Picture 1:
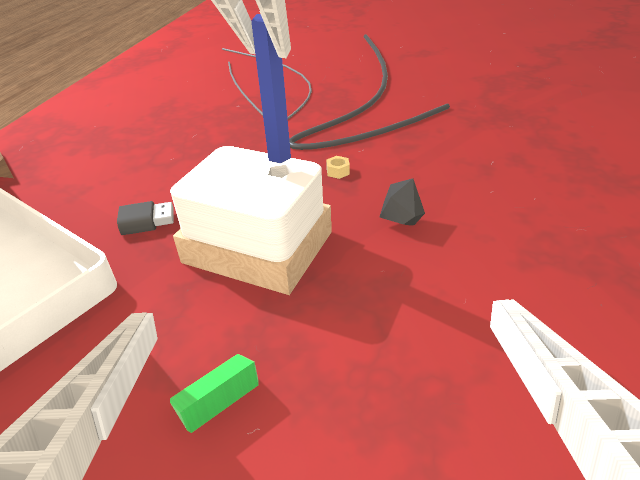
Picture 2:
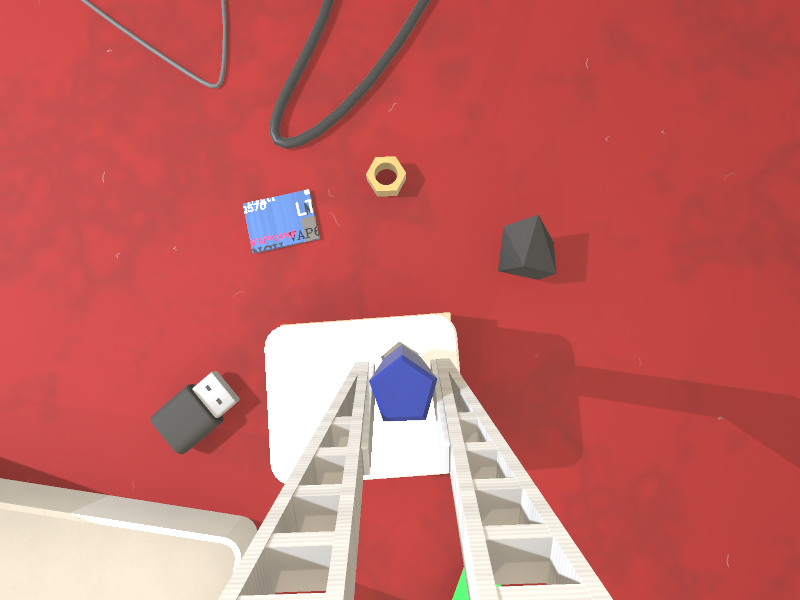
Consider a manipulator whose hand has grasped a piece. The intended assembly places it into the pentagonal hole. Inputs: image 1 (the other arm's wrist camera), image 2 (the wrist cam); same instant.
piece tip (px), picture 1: x=279, y=158
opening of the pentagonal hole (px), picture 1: x=279, y=171
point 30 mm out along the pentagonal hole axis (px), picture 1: x=274, y=120
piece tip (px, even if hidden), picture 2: x=402, y=363
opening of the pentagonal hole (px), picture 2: x=400, y=361
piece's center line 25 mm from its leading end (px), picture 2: x=402, y=369
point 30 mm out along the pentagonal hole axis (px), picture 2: x=400, y=368
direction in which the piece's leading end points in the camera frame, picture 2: [0.00, 0.07, 1.00]
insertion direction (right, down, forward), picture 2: [0.00, 0.07, 1.00]
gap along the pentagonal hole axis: 8 mm
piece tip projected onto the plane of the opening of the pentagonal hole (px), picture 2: x=402, y=361
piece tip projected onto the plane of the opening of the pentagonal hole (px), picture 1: x=280, y=171

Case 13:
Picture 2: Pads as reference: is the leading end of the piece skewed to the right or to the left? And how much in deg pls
0°

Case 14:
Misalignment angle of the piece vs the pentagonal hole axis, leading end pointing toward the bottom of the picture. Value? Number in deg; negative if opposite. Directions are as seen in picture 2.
0

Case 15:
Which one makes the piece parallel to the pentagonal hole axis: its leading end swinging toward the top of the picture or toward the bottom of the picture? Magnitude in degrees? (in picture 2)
0°

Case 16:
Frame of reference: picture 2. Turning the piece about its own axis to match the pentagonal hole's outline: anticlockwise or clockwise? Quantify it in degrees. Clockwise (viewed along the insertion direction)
2° anticlockwise
